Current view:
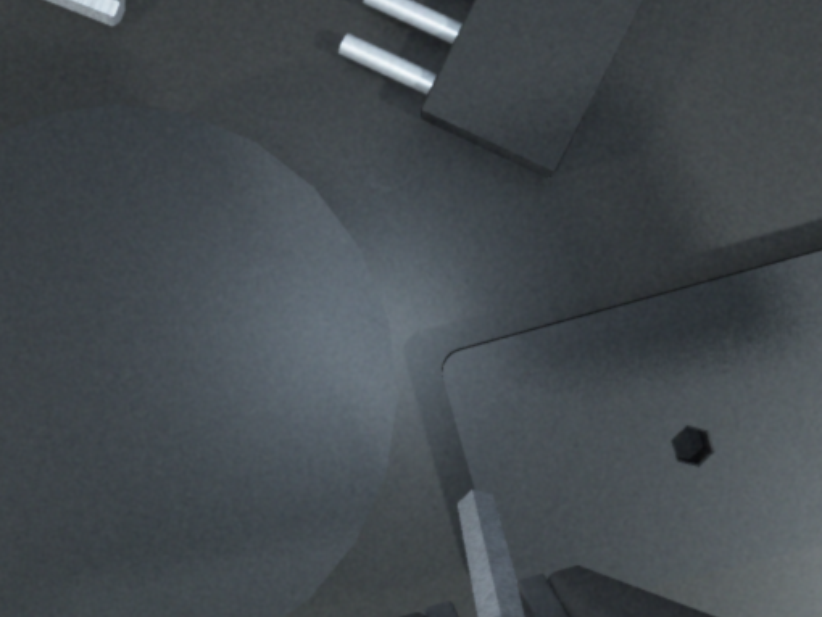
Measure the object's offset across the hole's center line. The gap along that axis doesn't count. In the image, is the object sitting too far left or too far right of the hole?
Left
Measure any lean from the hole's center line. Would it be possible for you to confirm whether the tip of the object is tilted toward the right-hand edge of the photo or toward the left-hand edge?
It is tilted toward the left-hand edge.
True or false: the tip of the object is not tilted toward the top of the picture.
False
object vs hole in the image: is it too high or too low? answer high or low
low
